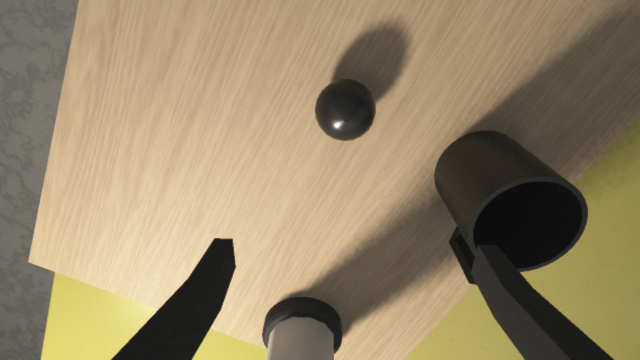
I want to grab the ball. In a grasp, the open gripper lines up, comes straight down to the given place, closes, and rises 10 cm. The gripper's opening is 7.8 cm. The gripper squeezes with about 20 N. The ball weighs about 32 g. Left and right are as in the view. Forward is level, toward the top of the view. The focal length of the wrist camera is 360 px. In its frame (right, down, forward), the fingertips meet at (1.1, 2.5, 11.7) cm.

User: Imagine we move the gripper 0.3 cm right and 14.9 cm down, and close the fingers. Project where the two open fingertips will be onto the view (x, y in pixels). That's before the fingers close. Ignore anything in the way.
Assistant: (288, 118) and (400, 121)

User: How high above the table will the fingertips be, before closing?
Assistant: 5.4 cm

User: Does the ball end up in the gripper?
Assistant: No.
